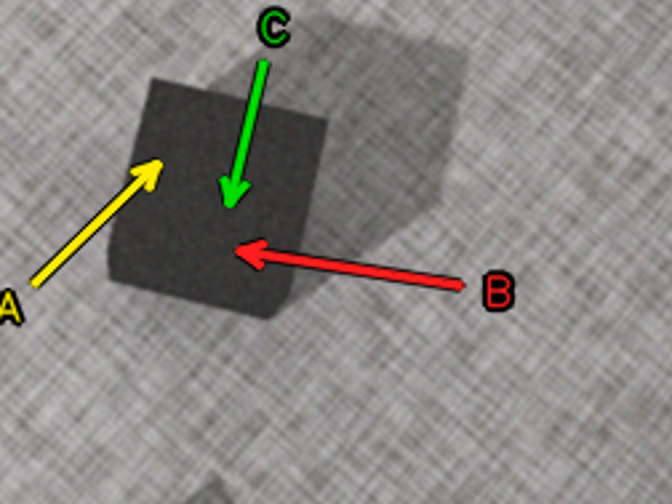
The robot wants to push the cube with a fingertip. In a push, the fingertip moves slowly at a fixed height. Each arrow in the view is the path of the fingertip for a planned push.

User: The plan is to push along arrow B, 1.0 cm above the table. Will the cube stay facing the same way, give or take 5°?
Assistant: No
